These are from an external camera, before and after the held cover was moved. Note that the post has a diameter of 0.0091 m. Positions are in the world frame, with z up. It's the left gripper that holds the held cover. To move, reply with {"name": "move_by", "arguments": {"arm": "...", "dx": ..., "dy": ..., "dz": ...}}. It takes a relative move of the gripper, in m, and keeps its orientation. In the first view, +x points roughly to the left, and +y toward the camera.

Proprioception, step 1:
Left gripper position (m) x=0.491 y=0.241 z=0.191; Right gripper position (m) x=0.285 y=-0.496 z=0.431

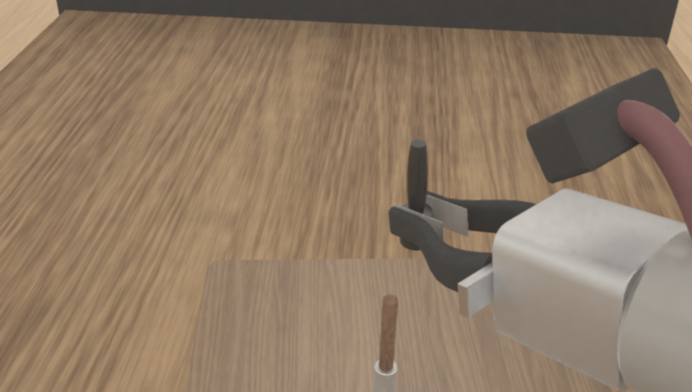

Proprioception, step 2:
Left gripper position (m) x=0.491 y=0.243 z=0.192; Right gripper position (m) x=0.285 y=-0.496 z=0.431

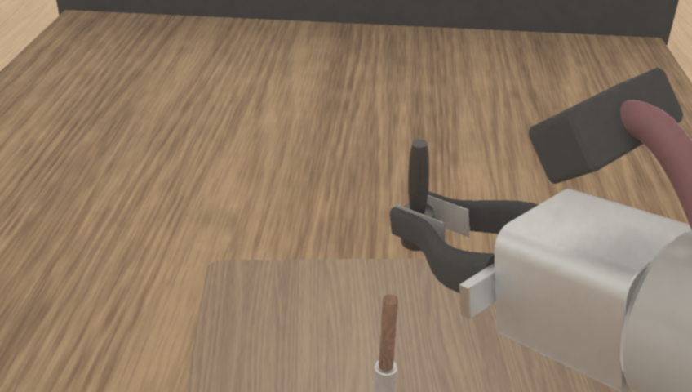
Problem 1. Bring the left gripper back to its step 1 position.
{"name": "move_by", "arguments": {"arm": "left", "dx": 0.000, "dy": -0.002, "dz": -0.001}}
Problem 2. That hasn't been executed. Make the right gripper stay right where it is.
{"name": "move_by", "arguments": {"arm": "right", "dx": 0.000, "dy": 0.000, "dz": 0.000}}
